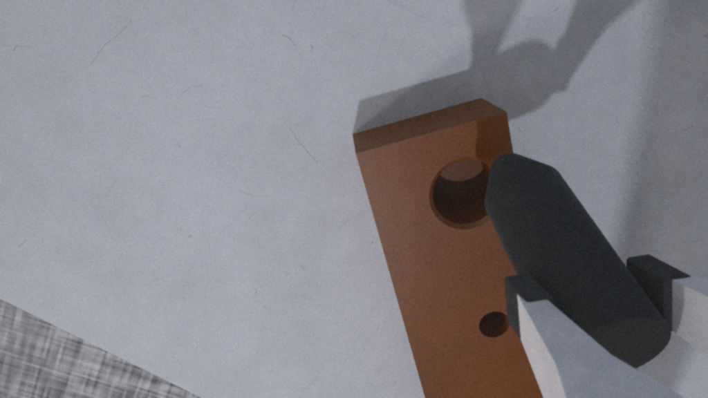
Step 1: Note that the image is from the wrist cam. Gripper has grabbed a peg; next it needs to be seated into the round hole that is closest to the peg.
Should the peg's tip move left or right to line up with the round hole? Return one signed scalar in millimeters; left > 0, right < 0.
+12.1
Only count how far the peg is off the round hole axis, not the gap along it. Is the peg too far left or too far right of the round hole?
right
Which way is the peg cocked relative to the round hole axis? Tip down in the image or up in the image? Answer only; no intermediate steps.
Up
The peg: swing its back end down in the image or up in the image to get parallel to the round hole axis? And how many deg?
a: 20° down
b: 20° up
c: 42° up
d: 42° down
b
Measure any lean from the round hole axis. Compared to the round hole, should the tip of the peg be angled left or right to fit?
Right.
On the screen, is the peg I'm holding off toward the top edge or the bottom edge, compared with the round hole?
top
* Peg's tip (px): (507, 167)
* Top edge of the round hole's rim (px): (470, 160)
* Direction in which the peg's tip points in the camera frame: [-0.11, -0.64, 0.76]
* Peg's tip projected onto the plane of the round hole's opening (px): (497, 158)
